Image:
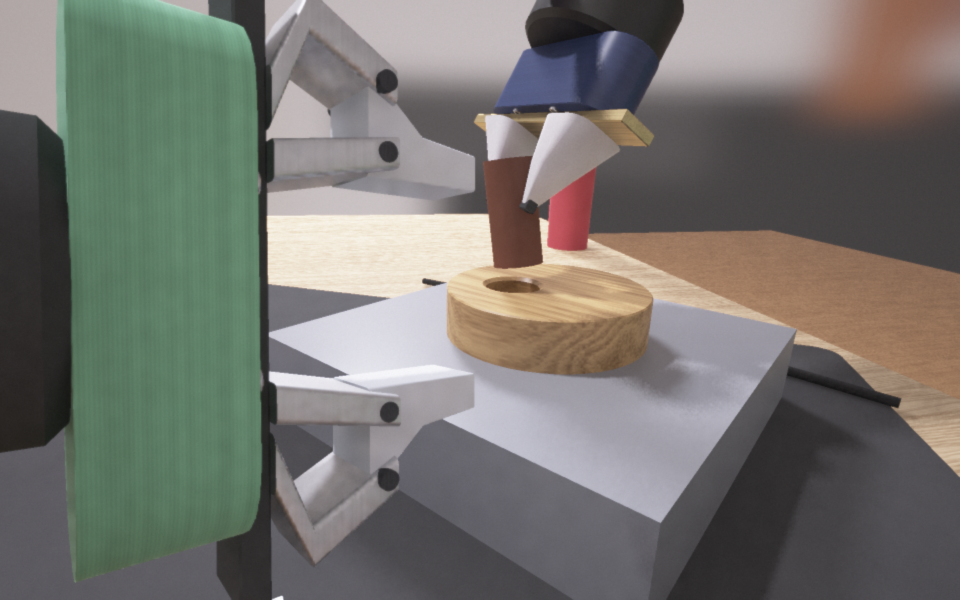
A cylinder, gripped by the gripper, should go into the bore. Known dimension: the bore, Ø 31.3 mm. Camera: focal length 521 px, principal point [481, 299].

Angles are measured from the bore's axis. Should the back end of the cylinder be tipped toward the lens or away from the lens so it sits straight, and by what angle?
Toward the lens, 5°
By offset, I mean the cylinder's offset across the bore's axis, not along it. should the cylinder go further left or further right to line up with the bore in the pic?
further left
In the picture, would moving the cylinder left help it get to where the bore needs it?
Yes
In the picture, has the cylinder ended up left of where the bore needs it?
No
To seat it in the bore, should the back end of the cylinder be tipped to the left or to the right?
right
